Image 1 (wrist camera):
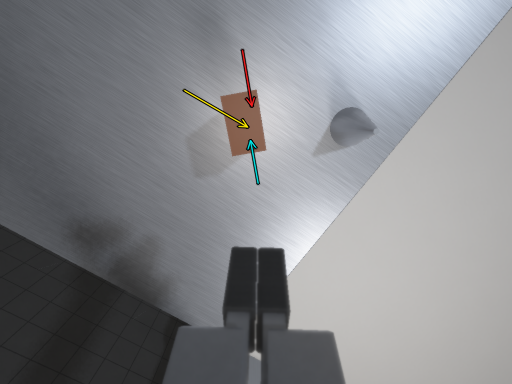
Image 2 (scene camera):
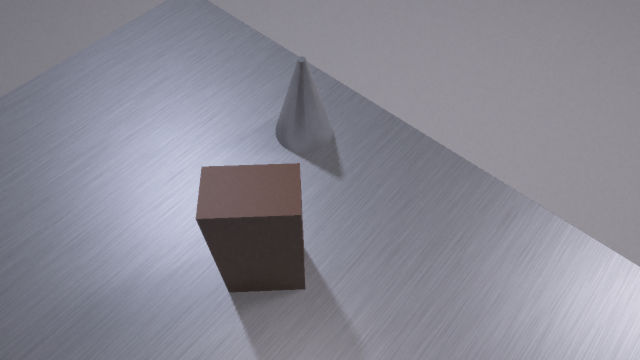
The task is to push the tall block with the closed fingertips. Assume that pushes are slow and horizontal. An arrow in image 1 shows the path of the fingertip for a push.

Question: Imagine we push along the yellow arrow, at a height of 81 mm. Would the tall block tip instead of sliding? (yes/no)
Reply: yes
